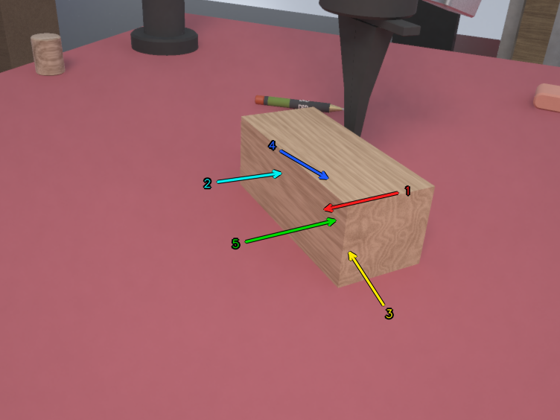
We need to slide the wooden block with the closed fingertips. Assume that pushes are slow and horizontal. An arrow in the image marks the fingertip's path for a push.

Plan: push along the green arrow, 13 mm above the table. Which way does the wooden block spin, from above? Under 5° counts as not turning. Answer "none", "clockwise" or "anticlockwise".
anticlockwise
